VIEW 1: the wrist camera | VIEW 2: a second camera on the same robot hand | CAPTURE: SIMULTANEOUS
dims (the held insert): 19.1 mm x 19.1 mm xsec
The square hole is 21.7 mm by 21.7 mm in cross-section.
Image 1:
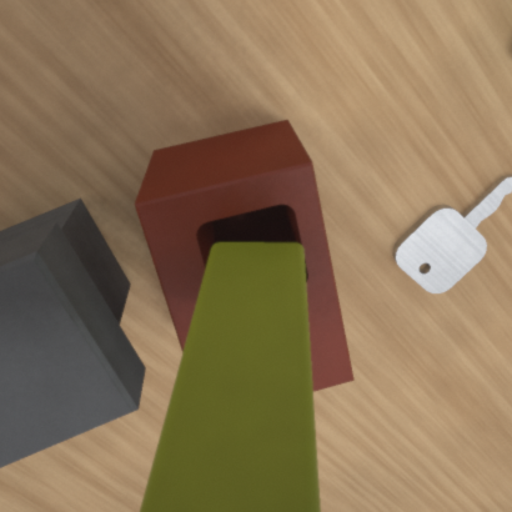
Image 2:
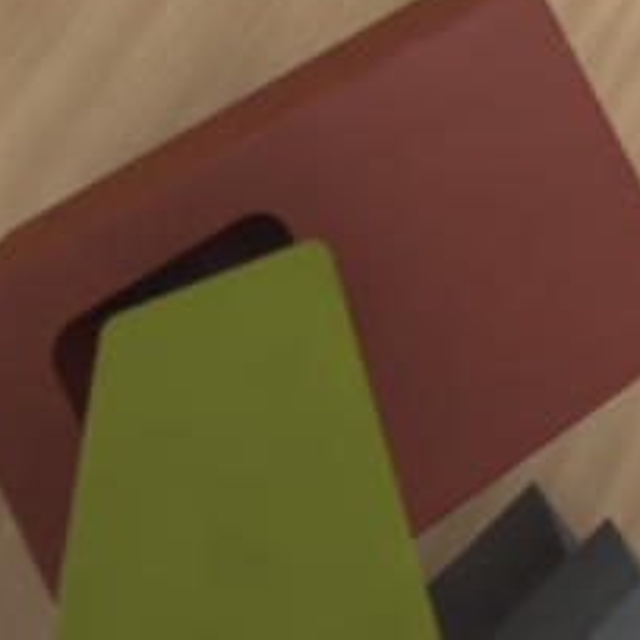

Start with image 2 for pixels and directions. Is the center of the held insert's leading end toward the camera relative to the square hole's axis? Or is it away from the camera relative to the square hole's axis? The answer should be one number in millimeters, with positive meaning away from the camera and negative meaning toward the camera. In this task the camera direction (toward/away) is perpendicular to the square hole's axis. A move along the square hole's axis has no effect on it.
-1
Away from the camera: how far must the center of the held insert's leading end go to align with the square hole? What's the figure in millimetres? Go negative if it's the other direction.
1
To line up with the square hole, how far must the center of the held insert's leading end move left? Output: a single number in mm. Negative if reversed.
2
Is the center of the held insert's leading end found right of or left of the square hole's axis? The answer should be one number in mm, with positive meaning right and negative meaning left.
2
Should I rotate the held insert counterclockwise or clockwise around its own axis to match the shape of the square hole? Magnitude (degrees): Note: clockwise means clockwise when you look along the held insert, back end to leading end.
counterclockwise, 11°
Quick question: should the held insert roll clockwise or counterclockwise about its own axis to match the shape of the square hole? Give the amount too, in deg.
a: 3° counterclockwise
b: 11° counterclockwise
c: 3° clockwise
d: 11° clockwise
b
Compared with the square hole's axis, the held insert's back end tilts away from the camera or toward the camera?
away
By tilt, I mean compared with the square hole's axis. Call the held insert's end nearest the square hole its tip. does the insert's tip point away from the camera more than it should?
no
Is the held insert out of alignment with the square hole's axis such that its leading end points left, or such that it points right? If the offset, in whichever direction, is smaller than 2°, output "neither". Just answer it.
left
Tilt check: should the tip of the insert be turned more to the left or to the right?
right
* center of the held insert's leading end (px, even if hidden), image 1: (258, 279)
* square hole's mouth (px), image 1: (254, 256)
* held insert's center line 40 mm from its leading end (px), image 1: (242, 455)
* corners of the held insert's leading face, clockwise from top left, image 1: (217, 244), (298, 244), (297, 312), (220, 312)
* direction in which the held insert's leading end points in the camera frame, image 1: [0.00, -0.32, 0.95]
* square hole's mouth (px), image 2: (215, 379)
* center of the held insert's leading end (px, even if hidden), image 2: (242, 380)
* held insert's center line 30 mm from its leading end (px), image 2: (261, 613)
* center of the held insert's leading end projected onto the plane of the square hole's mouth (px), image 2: (243, 362)
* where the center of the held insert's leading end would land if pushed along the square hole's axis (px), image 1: (256, 267)
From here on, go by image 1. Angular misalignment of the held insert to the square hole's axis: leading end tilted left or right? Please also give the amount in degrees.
right, 8°
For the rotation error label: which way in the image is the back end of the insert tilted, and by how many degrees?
Left, 8°
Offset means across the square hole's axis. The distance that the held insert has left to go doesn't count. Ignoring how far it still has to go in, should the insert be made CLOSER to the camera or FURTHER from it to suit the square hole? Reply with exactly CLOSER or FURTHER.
CLOSER
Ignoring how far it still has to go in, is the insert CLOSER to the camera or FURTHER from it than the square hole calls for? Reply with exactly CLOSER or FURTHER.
FURTHER
